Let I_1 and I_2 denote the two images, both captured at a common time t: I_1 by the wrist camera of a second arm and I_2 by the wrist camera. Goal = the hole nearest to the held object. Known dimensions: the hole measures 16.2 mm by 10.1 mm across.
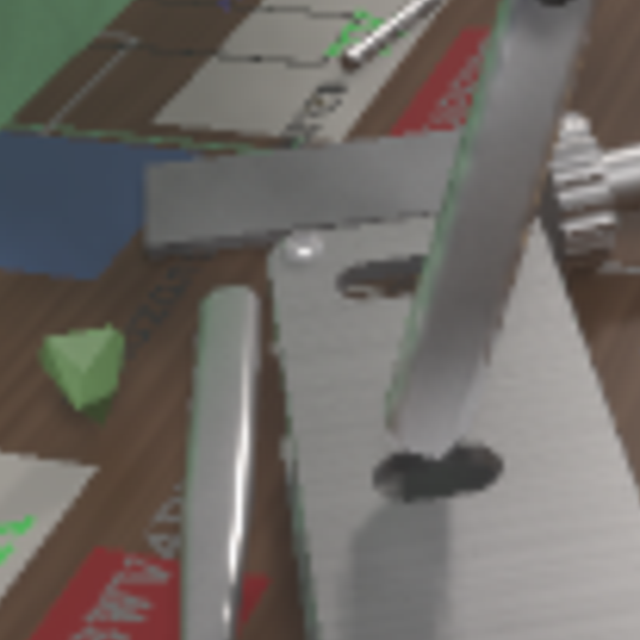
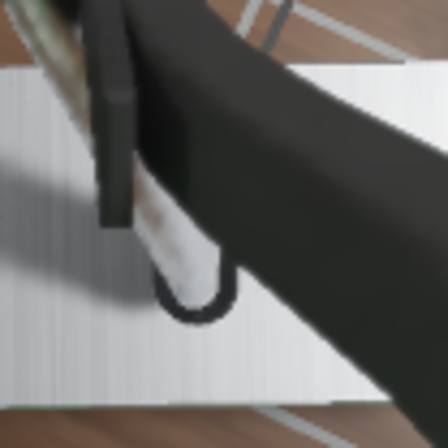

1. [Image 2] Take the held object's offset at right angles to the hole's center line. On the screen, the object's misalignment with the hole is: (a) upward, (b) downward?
(b) downward
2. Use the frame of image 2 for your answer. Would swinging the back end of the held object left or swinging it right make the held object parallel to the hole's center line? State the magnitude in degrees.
Right, 18°
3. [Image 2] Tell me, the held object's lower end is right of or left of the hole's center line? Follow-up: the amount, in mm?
Right, 0.5 mm
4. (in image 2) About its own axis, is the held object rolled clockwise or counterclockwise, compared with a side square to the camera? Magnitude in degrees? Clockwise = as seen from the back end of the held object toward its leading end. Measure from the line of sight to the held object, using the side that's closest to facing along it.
Clockwise, 29°
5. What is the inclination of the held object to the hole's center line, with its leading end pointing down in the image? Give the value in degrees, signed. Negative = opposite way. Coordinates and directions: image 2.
+23
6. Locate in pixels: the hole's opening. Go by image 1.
(437, 471)
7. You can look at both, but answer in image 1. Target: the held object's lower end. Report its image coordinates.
(417, 450)
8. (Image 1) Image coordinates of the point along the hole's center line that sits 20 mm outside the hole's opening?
(425, 337)
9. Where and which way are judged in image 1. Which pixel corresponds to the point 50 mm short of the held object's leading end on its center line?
(535, 51)
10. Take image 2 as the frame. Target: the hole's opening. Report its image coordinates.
(195, 256)
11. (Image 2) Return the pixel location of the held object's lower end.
(204, 275)
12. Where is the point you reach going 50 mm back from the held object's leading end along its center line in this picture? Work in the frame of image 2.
(82, 46)
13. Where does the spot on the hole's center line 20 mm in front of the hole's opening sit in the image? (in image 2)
(217, 252)
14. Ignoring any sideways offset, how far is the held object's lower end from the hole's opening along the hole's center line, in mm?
4.1 mm
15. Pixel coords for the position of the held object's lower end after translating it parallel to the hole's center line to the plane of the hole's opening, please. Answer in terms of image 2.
(199, 275)
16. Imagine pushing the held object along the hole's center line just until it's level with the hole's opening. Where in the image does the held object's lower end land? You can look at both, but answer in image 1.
(419, 476)
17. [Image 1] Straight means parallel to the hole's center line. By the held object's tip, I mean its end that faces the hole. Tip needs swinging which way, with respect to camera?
Away from the camera.
